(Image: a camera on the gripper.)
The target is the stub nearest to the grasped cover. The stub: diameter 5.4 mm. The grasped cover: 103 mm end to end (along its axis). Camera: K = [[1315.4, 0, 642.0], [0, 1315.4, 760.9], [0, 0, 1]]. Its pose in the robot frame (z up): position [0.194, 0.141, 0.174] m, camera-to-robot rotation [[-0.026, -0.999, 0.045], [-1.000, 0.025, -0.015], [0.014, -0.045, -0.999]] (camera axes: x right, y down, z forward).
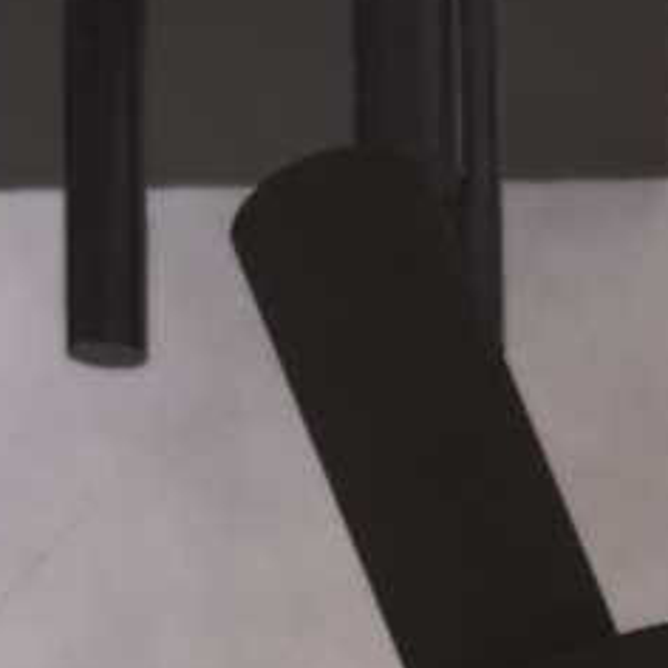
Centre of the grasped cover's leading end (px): (330, 206)
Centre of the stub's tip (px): (408, 173)
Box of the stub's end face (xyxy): [353, 145, 462, 198]
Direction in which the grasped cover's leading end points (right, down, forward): [-0.38, -0.92, 0.03]
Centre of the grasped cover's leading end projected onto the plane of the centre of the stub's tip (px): (328, 129)
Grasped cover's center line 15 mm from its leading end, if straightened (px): (334, 521)
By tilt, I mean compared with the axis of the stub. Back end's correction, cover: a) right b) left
b
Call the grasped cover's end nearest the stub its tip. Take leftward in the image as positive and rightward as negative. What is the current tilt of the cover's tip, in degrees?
21°
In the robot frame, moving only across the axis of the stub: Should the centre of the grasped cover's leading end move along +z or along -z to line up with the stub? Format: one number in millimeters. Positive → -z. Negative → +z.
+4.3
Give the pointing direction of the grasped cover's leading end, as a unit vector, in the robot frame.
[0.93, 0.36, 0.00]
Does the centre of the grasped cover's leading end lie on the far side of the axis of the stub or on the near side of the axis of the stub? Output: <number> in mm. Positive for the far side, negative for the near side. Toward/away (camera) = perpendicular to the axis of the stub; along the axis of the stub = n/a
-3.6
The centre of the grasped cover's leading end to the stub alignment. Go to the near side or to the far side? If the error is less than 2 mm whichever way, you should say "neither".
Far side
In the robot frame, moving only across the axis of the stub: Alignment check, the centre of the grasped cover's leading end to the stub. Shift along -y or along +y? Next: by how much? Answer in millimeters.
3.0 mm -y
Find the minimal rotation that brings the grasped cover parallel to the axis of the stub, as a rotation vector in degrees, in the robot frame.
[0, 0, -21]
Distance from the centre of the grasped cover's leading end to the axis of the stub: 5.2 mm
